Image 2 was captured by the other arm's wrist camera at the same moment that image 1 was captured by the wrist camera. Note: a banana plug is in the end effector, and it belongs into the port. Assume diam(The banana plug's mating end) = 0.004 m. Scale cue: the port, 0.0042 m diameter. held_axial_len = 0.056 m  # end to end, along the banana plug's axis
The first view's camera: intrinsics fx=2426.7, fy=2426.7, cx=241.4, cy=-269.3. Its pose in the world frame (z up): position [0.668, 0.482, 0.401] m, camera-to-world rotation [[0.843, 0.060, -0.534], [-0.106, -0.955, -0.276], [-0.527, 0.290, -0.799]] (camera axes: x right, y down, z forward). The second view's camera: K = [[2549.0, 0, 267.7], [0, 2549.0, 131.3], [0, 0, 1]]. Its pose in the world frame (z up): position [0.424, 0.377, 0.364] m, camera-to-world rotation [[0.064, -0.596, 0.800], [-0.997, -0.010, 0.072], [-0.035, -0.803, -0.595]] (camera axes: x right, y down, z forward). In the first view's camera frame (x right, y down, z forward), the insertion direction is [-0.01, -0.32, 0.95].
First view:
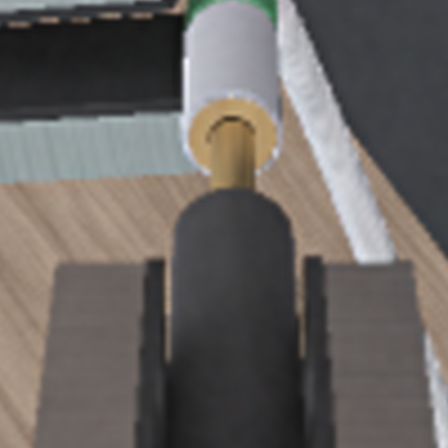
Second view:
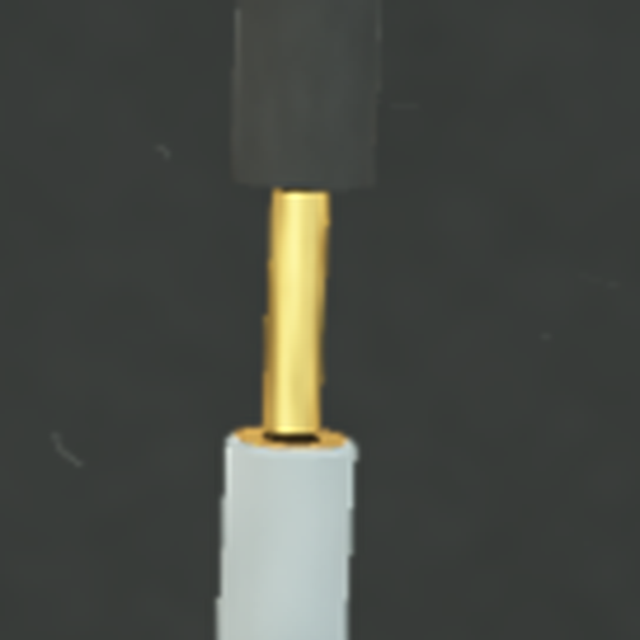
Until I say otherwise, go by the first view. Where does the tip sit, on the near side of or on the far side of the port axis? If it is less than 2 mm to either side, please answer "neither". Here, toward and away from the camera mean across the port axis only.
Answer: neither
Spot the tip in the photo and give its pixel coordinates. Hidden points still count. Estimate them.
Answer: (232, 137)
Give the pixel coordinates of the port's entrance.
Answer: (232, 137)
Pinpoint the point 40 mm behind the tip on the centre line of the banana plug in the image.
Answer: (234, 395)
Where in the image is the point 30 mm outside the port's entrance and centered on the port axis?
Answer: (233, 323)
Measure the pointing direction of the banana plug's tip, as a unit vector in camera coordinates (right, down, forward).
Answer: [-0.01, -0.31, 0.95]
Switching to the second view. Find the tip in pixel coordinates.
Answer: (290, 436)
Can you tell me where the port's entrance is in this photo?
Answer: (291, 438)
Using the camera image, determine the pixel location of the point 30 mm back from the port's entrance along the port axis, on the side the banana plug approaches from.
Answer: (312, 12)
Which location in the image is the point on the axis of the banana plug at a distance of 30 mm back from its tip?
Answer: (308, 9)
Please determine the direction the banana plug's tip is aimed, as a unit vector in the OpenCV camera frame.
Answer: [-0.04, 1.00, 0.08]
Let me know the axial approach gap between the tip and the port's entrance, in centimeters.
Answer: 0.0 cm
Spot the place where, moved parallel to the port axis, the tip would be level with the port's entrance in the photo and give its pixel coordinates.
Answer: (290, 438)
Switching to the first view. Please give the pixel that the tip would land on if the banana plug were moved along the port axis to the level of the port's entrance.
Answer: (232, 136)
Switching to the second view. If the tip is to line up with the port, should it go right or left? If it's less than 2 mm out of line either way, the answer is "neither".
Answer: neither
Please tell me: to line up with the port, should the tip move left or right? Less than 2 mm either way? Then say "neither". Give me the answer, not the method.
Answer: neither
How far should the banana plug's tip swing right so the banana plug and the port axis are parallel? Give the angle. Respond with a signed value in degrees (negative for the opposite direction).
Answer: 0
